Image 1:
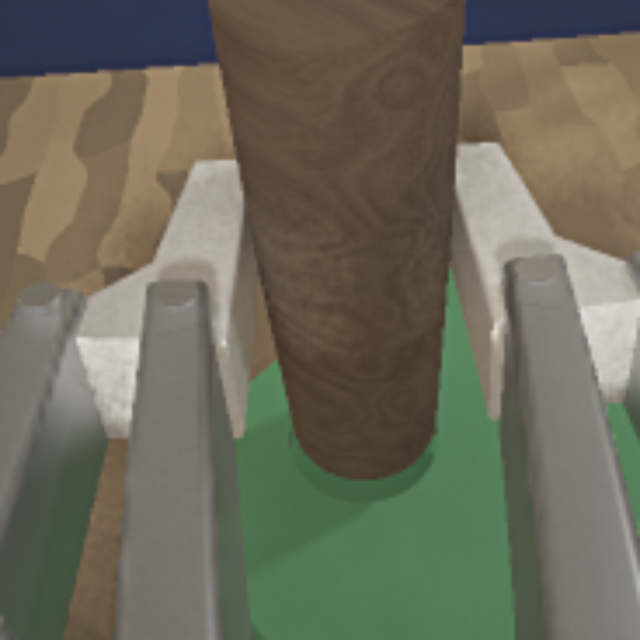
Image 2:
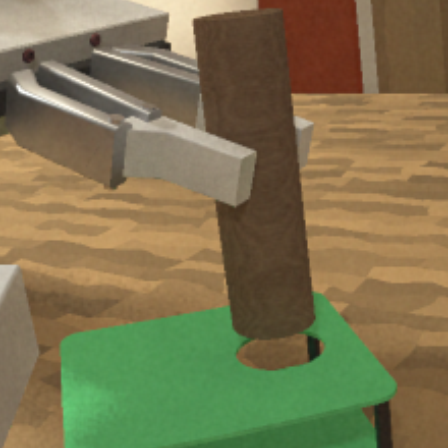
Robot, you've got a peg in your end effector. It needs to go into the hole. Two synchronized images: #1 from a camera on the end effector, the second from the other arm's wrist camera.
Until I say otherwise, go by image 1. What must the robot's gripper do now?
It's lined up and straight, so slide it straight in.
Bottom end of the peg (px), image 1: x=364, y=416
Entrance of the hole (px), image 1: x=363, y=435
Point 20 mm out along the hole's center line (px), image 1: x=359, y=388
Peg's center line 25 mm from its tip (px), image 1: x=360, y=349
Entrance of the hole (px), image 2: x=280, y=348
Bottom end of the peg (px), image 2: x=273, y=321
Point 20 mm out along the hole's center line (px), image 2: x=273, y=293
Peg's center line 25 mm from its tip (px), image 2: x=264, y=249
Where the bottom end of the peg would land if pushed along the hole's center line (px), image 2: x=277, y=349
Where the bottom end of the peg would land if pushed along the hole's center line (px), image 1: x=366, y=439
